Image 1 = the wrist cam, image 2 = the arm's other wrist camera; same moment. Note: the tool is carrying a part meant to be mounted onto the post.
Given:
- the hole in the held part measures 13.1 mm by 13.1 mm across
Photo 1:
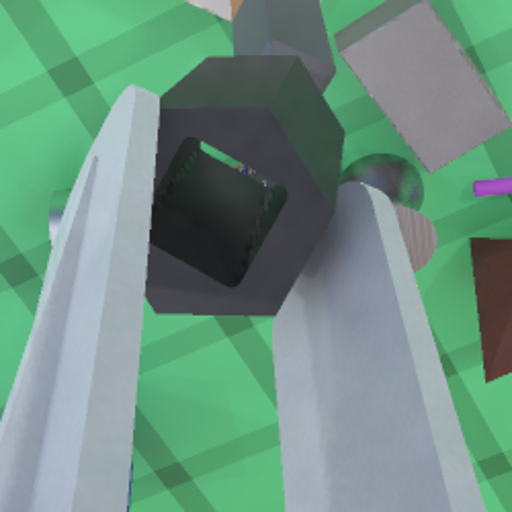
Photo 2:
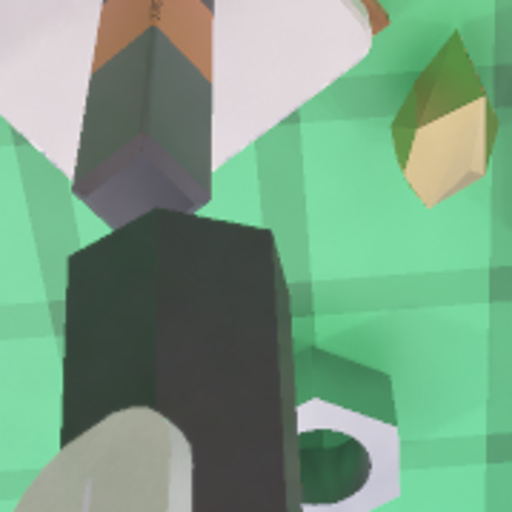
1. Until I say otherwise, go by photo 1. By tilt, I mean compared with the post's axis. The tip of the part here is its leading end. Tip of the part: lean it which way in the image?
Left

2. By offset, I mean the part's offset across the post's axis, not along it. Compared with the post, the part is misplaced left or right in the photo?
Left

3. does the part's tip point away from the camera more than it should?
yes

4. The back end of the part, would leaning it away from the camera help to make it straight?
Yes
